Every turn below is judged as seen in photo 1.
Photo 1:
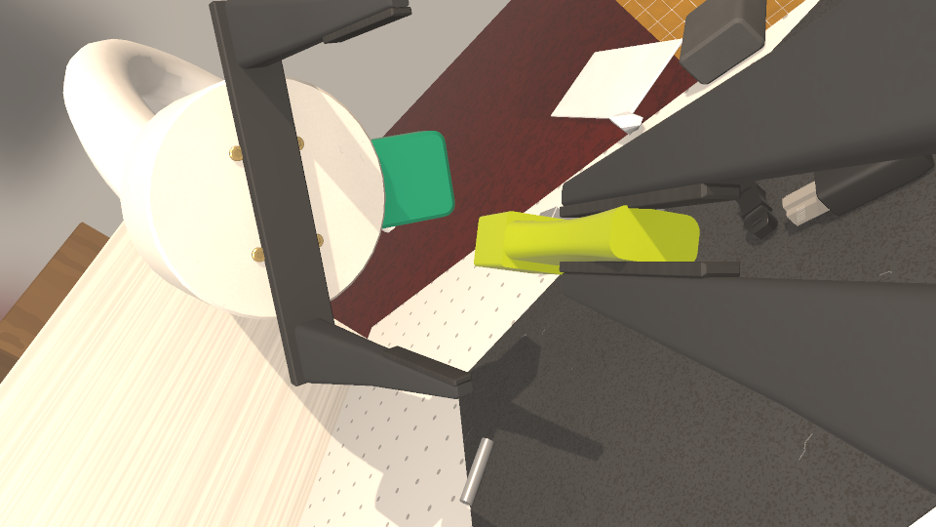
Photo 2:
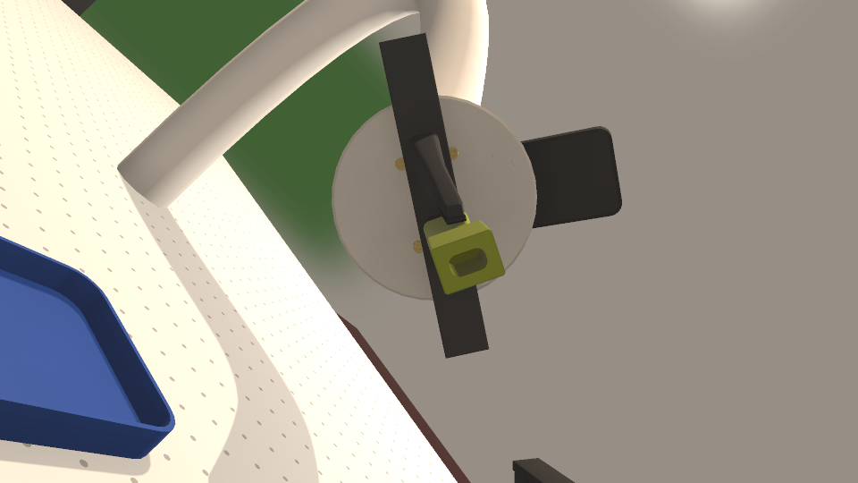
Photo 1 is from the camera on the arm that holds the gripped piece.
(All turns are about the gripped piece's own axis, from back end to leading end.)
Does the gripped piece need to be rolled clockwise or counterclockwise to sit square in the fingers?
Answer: counterclockwise
